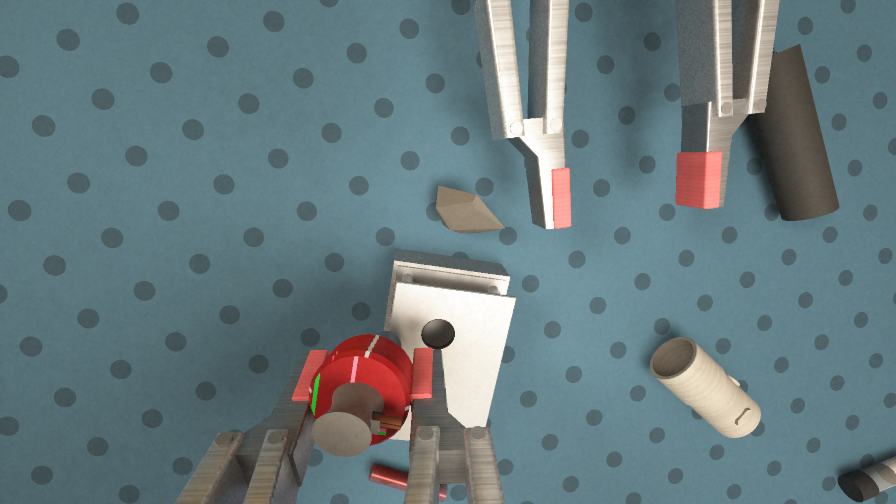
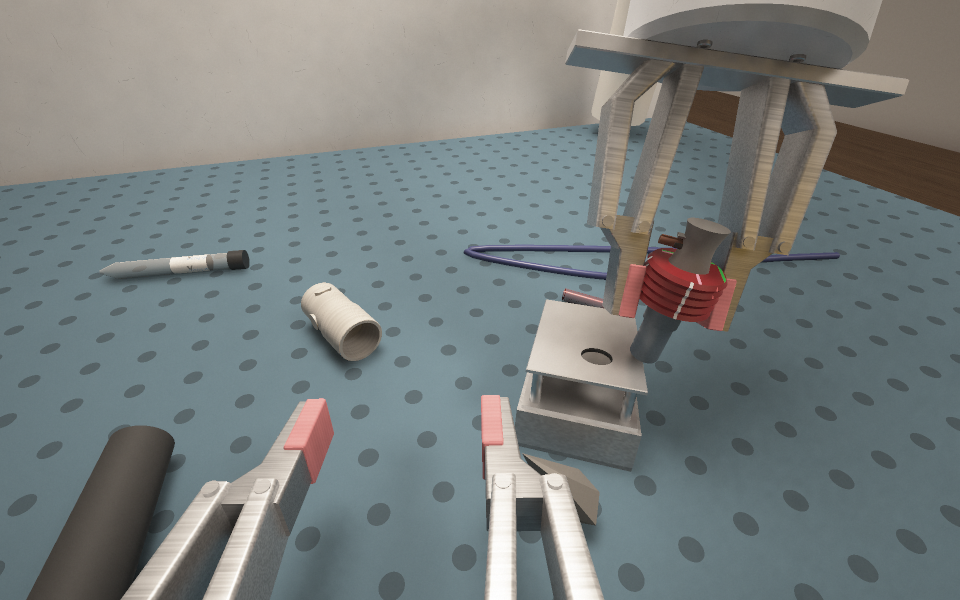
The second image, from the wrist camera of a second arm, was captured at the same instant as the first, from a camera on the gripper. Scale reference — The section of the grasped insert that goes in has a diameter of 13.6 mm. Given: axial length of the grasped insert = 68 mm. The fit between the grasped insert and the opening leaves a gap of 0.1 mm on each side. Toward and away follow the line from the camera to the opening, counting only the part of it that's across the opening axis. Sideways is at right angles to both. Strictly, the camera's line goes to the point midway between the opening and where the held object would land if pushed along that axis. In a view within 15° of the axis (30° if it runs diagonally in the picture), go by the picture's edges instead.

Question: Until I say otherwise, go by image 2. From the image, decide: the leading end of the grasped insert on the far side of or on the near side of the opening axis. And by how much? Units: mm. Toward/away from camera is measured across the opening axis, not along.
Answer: far side, 10.7 mm

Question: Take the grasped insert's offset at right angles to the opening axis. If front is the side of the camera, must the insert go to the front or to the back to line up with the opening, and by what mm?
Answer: To the front, 10.7 mm.

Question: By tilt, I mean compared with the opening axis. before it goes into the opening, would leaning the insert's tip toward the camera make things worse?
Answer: no

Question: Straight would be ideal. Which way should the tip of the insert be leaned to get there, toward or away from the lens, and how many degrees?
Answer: Toward the lens, 7°

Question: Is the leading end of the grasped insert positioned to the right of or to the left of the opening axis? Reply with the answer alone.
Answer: right

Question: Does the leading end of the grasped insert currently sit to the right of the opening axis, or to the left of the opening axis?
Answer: right

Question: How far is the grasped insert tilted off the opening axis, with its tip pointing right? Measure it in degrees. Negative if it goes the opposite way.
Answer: -9

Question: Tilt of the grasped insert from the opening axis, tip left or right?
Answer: left
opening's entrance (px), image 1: [438, 334]
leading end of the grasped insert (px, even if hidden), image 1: [385, 345]
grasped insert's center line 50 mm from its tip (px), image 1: [357, 402]
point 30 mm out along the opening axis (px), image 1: [443, 373]
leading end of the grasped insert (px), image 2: [643, 354]
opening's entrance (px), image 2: [596, 356]
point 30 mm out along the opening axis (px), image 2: [608, 299]
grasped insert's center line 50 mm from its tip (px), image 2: [688, 265]
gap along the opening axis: 1.4 mm
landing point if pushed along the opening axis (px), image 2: [642, 356]
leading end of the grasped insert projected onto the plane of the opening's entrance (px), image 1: [386, 344]

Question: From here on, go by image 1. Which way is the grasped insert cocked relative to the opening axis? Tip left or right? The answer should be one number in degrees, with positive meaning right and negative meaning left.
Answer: 7

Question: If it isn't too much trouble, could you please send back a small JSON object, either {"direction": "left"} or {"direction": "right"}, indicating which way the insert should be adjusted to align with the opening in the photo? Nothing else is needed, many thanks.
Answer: {"direction": "right"}
